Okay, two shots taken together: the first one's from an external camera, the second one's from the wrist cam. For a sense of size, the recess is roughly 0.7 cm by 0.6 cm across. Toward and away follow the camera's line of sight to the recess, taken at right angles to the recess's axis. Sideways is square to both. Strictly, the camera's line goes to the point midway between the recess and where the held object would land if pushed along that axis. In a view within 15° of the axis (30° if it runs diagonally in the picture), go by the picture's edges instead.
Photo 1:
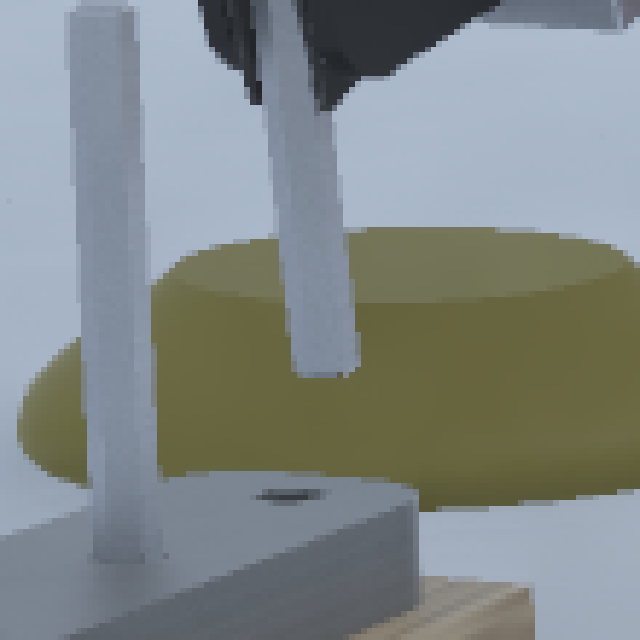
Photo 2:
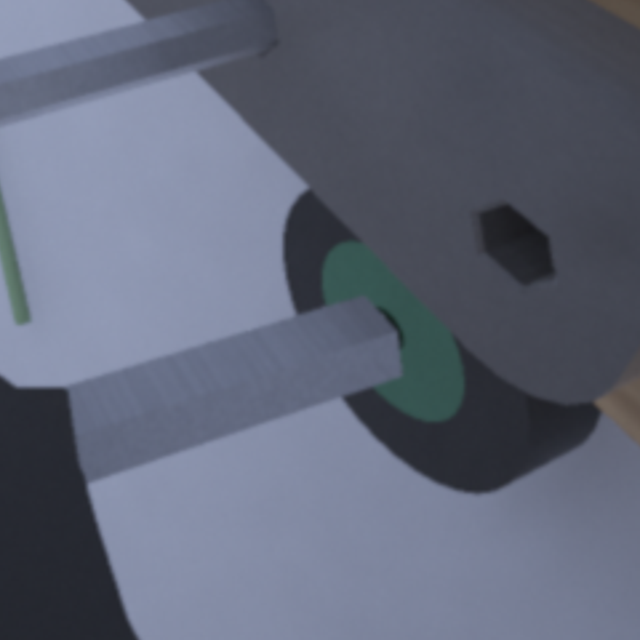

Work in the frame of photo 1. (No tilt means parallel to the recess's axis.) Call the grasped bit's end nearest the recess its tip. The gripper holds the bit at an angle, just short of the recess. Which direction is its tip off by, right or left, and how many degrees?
Right, 4.0 degrees

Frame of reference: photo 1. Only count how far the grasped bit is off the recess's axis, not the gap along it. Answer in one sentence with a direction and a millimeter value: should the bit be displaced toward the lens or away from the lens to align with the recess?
It should be displaced 2 mm away from the lens.

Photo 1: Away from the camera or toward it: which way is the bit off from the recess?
toward

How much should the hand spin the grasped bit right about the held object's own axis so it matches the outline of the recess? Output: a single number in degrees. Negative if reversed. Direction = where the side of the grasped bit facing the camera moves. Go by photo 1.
-1.5

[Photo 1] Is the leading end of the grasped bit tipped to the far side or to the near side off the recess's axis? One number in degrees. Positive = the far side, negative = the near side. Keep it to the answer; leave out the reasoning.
1.1

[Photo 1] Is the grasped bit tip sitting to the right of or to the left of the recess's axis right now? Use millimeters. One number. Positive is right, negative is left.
4
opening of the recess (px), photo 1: (291, 495)
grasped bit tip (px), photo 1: (327, 372)
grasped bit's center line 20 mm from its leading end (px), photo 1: (305, 179)
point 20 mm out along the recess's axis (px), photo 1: (283, 303)
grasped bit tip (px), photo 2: (373, 336)
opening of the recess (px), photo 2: (512, 246)
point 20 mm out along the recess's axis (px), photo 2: (318, 327)
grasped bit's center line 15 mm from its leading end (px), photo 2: (213, 388)
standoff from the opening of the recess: 13 mm
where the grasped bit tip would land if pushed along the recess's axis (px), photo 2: (493, 284)
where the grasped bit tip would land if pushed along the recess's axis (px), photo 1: (332, 498)
